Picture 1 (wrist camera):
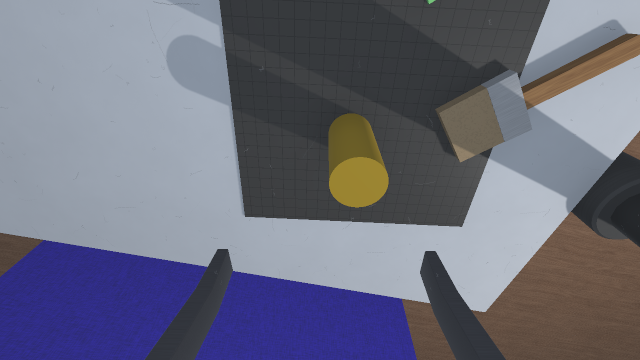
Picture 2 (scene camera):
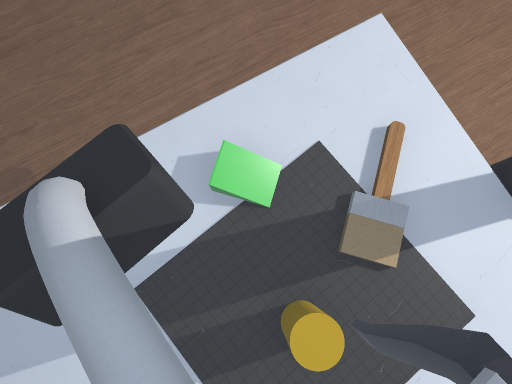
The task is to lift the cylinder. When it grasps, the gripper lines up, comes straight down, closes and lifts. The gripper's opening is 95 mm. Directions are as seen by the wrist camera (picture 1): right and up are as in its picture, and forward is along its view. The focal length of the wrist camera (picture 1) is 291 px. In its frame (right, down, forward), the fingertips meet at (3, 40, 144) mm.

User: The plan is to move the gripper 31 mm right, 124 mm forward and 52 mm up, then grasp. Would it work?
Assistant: Yes.

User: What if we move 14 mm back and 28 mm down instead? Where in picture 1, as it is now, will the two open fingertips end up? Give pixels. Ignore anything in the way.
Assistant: (220, 331) and (433, 334)

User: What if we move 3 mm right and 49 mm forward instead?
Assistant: (257, 239) and (400, 241)
